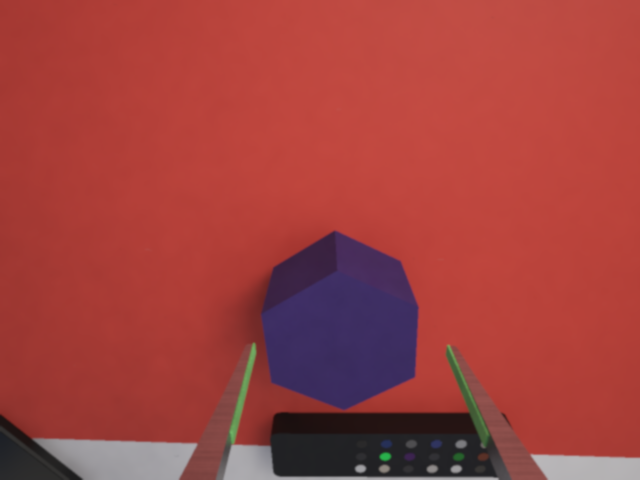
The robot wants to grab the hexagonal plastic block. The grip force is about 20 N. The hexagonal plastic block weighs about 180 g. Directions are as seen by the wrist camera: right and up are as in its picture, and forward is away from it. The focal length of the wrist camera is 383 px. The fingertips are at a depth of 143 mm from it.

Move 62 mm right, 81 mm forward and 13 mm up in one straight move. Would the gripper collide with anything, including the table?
Yes.

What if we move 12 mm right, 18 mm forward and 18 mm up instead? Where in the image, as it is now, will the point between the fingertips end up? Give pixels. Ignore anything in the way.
[374, 293]

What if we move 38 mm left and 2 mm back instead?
[246, 350]
